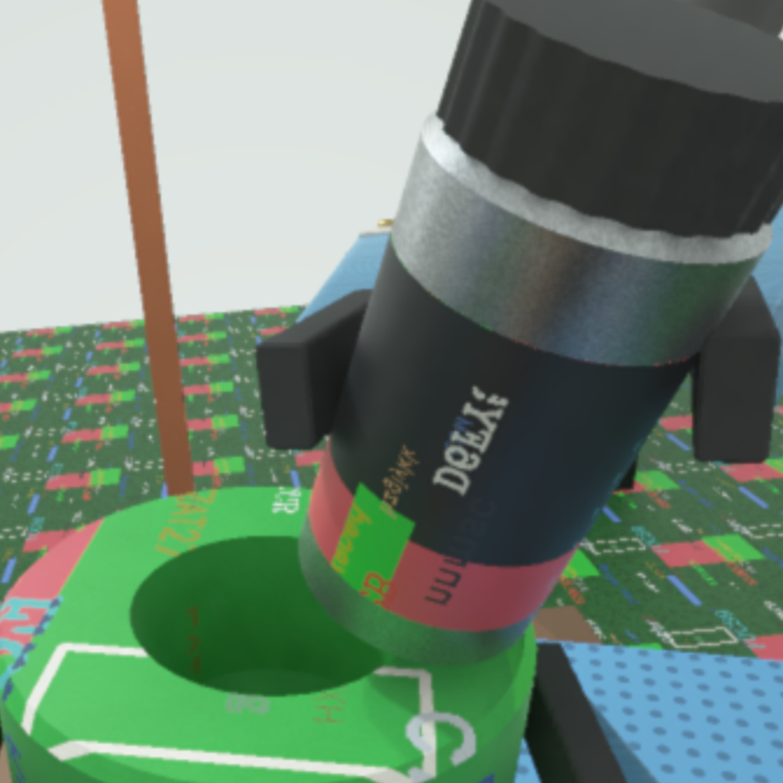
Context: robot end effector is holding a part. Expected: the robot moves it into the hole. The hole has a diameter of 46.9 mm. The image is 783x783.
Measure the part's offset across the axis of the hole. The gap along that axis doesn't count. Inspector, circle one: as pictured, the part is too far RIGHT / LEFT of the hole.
Right
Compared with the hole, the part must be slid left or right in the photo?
Left
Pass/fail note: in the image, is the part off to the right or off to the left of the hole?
Off to the right
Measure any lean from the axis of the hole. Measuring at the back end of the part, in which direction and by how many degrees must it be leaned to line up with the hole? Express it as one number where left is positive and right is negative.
+12°
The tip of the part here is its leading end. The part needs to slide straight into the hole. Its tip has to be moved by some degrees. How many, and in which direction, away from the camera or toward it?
16 degrees, toward the camera.
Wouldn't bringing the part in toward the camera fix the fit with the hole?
No
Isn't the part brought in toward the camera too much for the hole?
Yes
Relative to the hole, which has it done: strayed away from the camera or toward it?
toward
